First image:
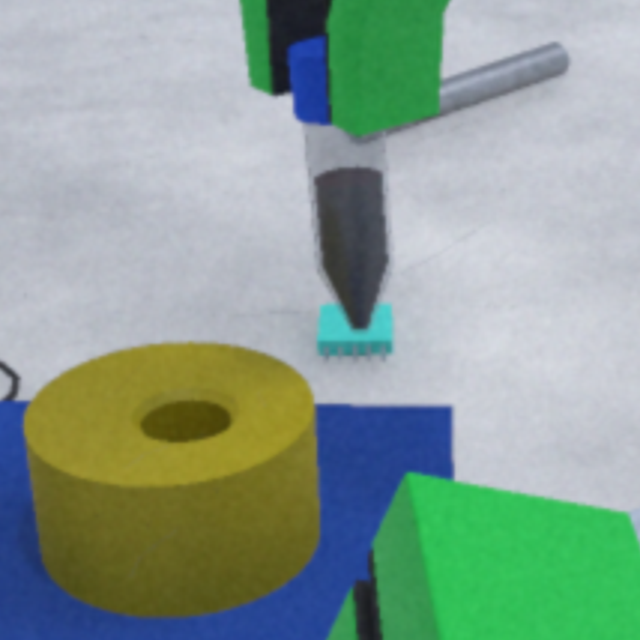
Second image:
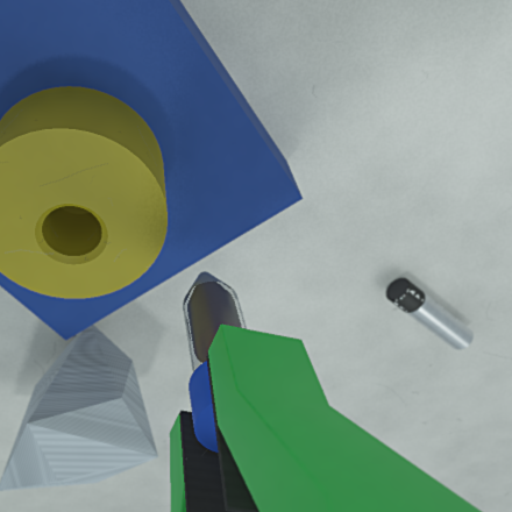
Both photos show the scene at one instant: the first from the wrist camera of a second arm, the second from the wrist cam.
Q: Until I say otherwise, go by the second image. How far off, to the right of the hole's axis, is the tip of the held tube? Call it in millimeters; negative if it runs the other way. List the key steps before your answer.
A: Tip at [204, 276], hole at [71, 235]
Gap along the axis ≈ 5.4 mm
Pushed straight in, it lands at [202, 264]
Its miss has a component of 130.5 px to the right
Scale that way ≈ 3.74 px/mm
Offset = 130.5 / 3.74 = 34.9 mm
=> 34.9
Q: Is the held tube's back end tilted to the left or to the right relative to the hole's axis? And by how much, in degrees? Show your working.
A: Tip at [204, 276]
20 mm back along its center line: [214, 323]
If it were straight, that would be at [212, 328]
The difference has a component of 2.1 px to the right
At about 4.19 px/mm, that's 2.1 / 4.19 = 0.5 mm
Its back end leans asin(0.5 / 20) = 1° that way, so its tip points to the left
=> Right, 1°
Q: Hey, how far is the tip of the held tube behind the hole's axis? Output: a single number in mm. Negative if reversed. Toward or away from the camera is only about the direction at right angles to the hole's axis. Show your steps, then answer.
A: The second image: tip at [204, 276], hole at [71, 235]
The first image: tip at [360, 330], hole at [185, 414]
Let g be the gap along the axis, d the offset away from the second image's camera, and s the offset to the right in the second image
s ≈ 34.9 mm
In the second image it looks 5.4 mm out along the axis: 0.57 g + 0.81 d - 0.17 s = 5.4
In the first image it looks 12.2 mm out along the axis: 0.87 g - 0.37 d + 0.32 s = 12.2
Solving: g = 5.5 mm, d = 10.1 mm
=> 10.1
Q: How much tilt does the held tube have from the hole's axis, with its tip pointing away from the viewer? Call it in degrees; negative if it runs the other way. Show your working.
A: Tip at [204, 276]
20 mm back along its center line: [214, 323]
If it were straight, that would be at [212, 328]
The difference has a component of 5.1 px toward the viewer
At about 3.08 px/mm, that's 5.1 / 3.08 = 1.7 mm
Its back end leans asin(1.7 / 20) = 5° that way, so its tip points away from the viewer
=> 5
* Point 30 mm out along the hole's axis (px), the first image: [171, 256]
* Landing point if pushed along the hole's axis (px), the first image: [361, 356]
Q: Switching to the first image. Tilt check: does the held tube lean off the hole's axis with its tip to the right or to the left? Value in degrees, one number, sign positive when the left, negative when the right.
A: -2
